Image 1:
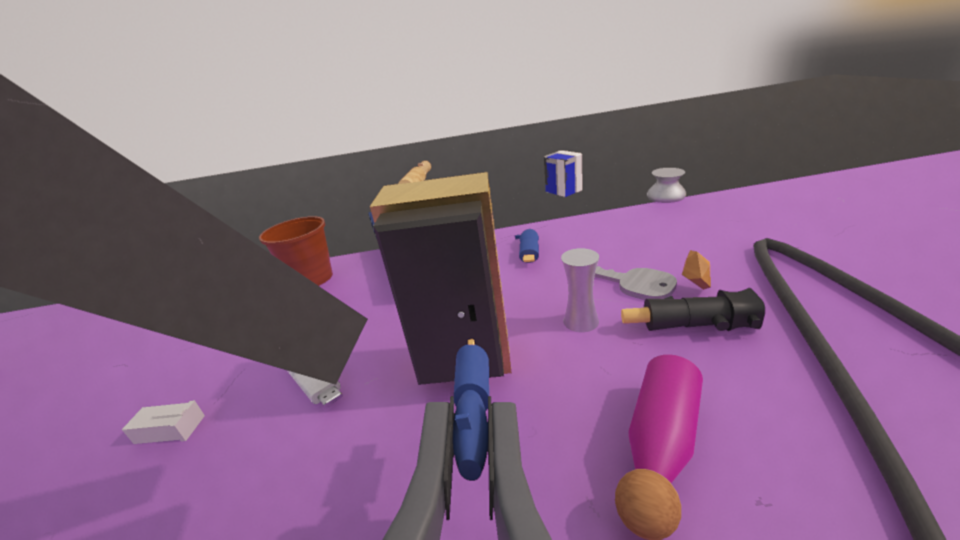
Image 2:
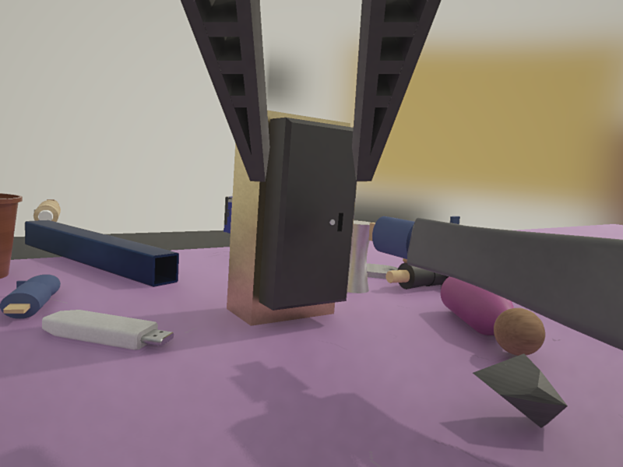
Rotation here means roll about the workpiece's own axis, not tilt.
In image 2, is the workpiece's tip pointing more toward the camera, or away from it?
away
